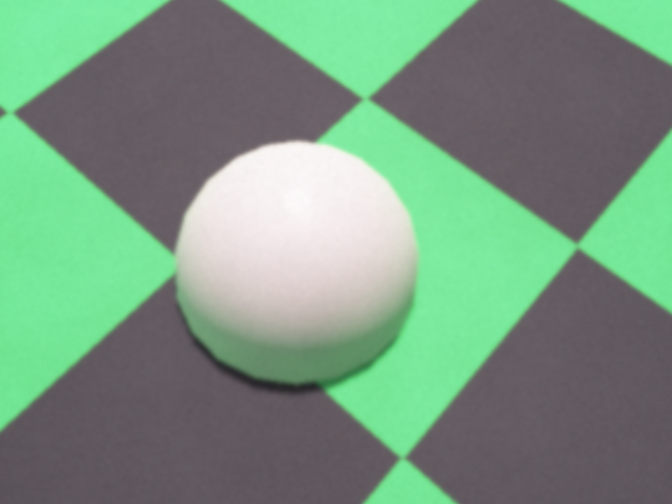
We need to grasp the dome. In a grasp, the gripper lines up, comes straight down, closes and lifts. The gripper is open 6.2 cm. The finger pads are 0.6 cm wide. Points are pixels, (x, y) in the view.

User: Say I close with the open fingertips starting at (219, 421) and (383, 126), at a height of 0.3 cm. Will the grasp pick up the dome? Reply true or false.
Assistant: true
